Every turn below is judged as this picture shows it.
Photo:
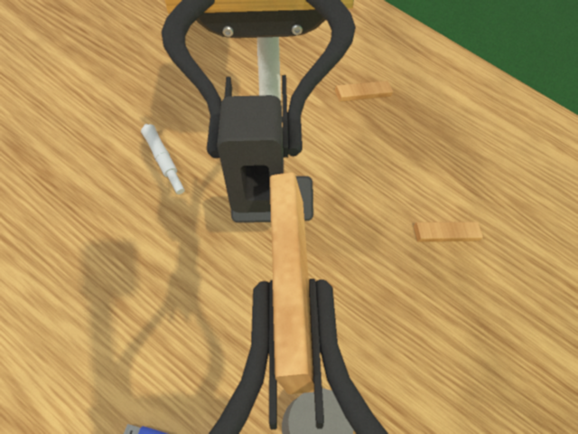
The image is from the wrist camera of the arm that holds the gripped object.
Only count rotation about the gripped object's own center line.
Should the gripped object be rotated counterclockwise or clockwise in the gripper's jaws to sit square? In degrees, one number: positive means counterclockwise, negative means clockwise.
-10
